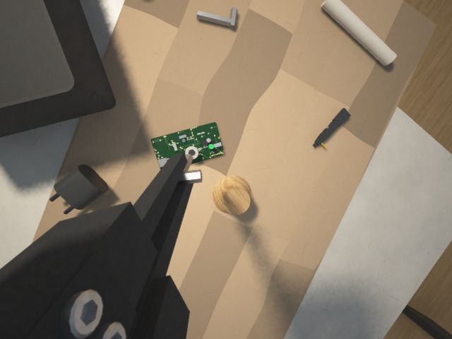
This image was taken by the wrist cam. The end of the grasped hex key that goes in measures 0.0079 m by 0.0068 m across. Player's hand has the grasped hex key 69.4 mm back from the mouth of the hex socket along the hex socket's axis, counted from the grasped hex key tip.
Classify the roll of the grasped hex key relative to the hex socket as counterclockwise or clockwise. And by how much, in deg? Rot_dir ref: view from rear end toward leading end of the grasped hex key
Hard to tell from this view: probably between 26 deg clockwise and 7 deg counterclockwise. I'd look again from closer, or from another side.
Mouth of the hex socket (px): (191, 152)
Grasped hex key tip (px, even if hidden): (188, 158)
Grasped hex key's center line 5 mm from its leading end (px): (187, 160)
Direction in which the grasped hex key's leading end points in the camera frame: [-0.02, -0.36, 0.93]
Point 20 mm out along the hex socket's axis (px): (191, 153)
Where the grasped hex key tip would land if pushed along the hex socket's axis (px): (190, 153)
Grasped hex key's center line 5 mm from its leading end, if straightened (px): (188, 158)
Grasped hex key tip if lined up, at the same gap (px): (190, 157)
